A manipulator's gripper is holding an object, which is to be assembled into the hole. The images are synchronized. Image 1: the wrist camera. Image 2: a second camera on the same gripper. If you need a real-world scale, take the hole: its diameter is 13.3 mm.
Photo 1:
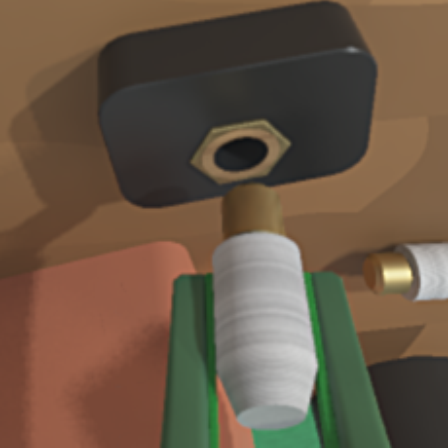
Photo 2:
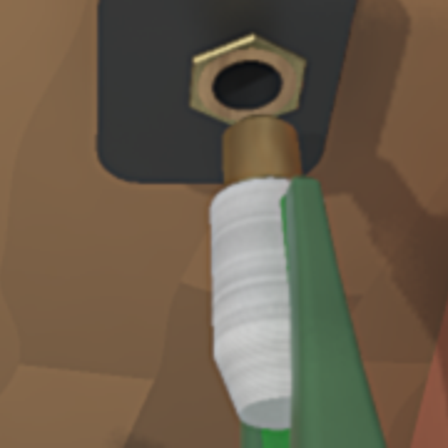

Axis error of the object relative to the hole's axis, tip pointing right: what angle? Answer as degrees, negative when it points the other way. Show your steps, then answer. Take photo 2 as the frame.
Tip at [258, 129]
30 mm back along its center line: [274, 319]
If it were straight, that would be at [283, 305]
The difference has a component of 10.4 px left
At about 7.13 px/mm, that's 10.4 / 7.13 = 1.5 mm
Its rear end leans asin(1.5 / 30) = 3° that way, so its tip points right
Answer: +3
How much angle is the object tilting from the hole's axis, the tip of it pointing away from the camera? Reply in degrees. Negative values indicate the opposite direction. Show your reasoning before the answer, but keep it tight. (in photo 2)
If it were straight, the object would be seen about 50° from end-on
It's seen about 57° from end-on
Its rear end leans 57 - 50 = 7° away from the camera, so its tip points toward the camera
Answer: -7
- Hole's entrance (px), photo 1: [240, 154]
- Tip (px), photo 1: [249, 194]
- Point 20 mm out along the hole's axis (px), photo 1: [260, 236]
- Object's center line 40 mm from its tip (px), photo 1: [270, 409]
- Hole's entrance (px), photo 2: [247, 85]
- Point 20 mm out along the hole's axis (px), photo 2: [259, 180]
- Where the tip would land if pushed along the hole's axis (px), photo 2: [252, 86]
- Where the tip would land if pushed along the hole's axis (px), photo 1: [240, 157]
